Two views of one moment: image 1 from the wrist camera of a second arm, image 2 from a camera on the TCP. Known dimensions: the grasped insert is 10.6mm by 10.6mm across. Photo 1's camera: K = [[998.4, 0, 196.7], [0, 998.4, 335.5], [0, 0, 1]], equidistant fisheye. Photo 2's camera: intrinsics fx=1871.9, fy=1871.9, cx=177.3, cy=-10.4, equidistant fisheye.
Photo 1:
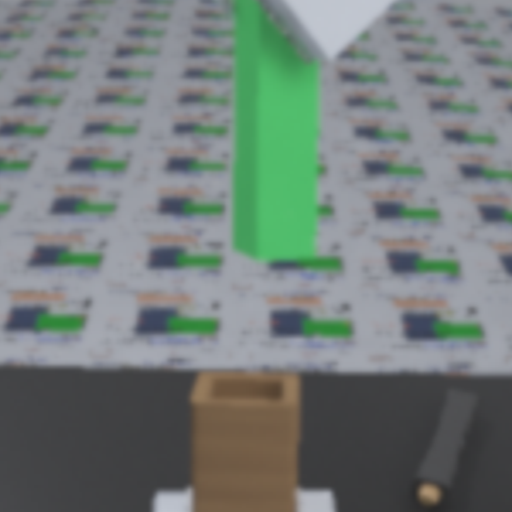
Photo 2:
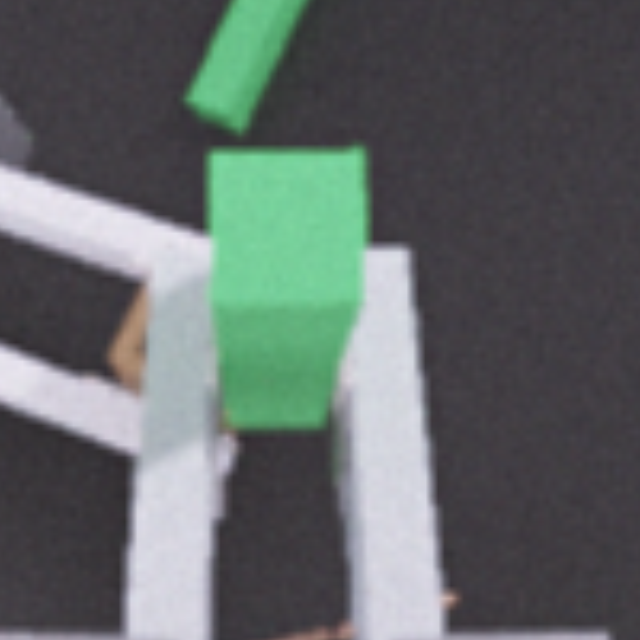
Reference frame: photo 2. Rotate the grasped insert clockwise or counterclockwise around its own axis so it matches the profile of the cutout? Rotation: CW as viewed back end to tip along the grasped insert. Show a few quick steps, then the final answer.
Across its tip, its midline runs from (228, 380) to (321, 379)
Matched to the cutout, that would run from (233, 360) to (316, 399)
So it's rolled about 26° counterclockwise
Final answer: Clockwise
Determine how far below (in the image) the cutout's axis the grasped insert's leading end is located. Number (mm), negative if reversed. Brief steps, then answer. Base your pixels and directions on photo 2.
Tip at (274, 379), cutout at (197, 330)
Gap along the axis ≈ 19.9 mm
Pushed straight in, it lands at (271, 398)
Its miss has a component of 68.2 px toward the bottom of the picture
Scale that way ≈ 7.89 px/mm
Offset = 68.2 / 7.89 = 8.6 mm
Final answer: 8.6
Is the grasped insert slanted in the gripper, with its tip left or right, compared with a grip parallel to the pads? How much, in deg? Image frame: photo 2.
0 degrees
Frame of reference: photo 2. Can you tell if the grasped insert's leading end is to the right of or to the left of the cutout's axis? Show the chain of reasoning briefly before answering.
Tip at (274, 379), cutout at (197, 330)
Gap along the axis ≈ 19.9 mm
Pushed straight in, it lands at (271, 398)
Its miss has a component of 73.7 px right
Scale that way ≈ 8.01 px/mm
Offset = 73.7 / 8.01 = 9.2 mm
Final answer: Right
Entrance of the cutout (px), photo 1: (247, 387)
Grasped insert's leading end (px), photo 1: (273, 253)
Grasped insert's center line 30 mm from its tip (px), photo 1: (275, 74)
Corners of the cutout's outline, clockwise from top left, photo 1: (214, 376), (283, 377), (282, 399), (208, 397)
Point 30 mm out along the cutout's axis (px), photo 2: (192, 292)
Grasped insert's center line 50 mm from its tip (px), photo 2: (280, 311)
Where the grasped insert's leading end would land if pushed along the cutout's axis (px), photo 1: (271, 366)
